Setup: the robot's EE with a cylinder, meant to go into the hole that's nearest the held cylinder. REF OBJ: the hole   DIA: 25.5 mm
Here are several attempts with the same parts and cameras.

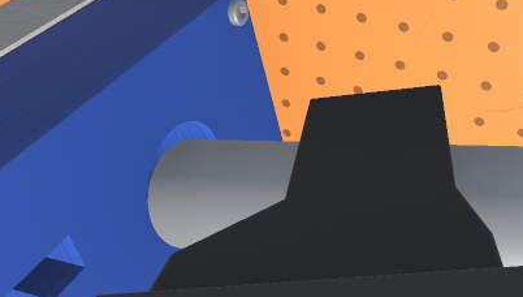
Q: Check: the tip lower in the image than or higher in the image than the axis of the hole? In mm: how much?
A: lower, 3.3 mm
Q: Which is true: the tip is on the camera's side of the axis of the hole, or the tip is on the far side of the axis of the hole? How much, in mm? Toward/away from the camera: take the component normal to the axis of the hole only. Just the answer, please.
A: camera's side, 2.1 mm
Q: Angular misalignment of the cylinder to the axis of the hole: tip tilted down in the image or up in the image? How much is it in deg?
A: down, 4 deg

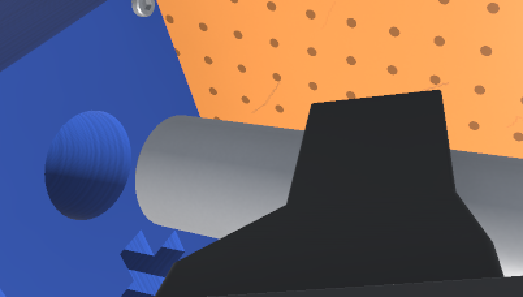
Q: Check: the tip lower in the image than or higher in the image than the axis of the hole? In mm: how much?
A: higher, 1.5 mm
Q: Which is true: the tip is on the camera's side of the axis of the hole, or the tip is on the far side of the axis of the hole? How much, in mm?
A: camera's side, 2.6 mm
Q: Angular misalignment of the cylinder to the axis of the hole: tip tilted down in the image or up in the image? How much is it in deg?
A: up, 2 deg

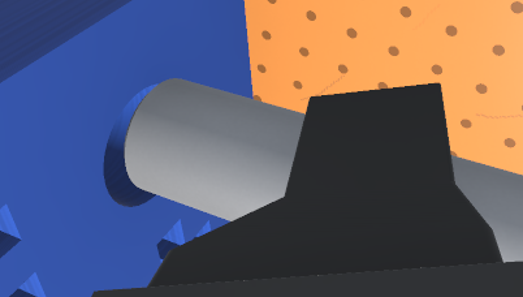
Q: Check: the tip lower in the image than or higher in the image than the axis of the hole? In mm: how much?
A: higher, 3.0 mm
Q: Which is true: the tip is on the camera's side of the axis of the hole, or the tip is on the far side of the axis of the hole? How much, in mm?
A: far side, 1.5 mm
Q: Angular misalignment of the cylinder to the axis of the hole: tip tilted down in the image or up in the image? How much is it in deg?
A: 0 deg
